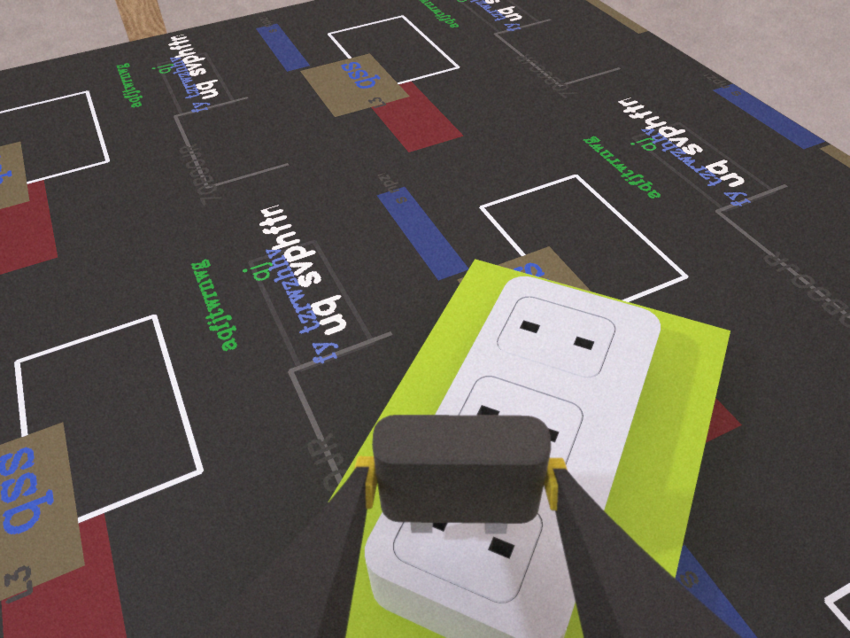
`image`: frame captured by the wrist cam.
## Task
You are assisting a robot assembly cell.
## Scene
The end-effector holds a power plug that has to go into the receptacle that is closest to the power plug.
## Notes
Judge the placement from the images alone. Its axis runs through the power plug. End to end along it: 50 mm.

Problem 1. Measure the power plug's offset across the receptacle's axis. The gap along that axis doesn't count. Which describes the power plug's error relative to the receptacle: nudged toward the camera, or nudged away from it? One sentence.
It's nudged toward the camera.
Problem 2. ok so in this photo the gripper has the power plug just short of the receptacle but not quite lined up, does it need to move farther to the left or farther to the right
farther to the right
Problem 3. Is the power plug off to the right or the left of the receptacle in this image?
The left
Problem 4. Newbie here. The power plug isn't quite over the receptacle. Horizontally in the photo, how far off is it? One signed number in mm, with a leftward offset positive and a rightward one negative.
+3.1 mm
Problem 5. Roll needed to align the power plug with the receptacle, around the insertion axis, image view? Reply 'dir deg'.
cw 23
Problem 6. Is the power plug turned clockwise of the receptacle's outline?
No.
